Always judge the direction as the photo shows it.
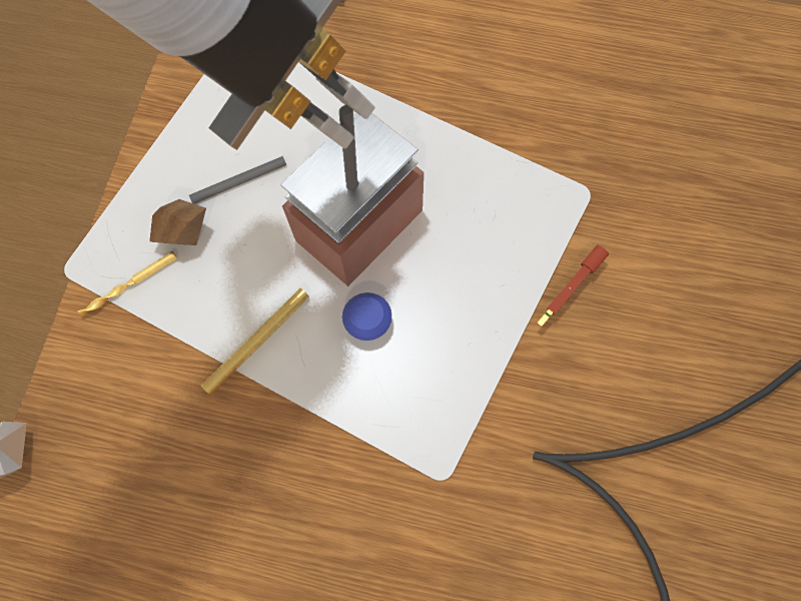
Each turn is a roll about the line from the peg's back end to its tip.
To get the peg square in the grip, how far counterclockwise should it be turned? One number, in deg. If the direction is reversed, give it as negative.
12
